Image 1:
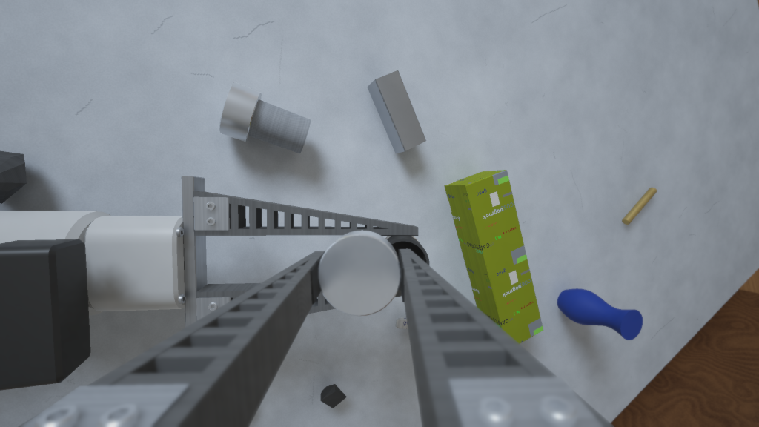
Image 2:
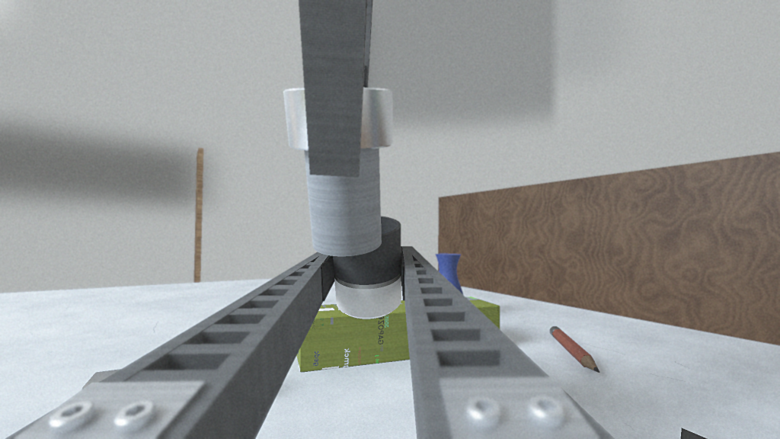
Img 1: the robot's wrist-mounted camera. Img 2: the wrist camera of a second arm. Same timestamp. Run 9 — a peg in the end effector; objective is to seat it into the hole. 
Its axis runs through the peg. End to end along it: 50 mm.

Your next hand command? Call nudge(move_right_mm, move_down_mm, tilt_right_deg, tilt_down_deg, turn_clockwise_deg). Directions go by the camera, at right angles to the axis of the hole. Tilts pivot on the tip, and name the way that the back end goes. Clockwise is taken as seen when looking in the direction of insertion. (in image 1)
nudge(19.8, 5.4, 0, 0, 0)
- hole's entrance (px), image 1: (403, 264)
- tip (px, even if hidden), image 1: (366, 254)
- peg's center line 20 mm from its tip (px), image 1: (364, 261)
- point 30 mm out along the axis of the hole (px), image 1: (406, 277)
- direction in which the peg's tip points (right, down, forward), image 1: [0.01, -0.07, 1.00]
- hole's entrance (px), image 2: (366, 225)
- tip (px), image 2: (347, 242)
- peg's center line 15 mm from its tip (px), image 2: (345, 201)
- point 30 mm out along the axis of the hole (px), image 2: (363, 149)
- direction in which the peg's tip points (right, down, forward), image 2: [0.01, 0.95, 0.32]
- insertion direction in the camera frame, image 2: [0.01, 0.95, 0.32]
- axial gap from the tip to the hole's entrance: 0 mm
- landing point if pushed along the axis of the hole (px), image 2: (347, 243)
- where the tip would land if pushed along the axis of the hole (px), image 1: (366, 254)

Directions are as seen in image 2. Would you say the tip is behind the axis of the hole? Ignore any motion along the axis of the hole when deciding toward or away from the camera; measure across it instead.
no

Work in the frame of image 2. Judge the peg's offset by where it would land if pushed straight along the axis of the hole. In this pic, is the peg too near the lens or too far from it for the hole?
Too near
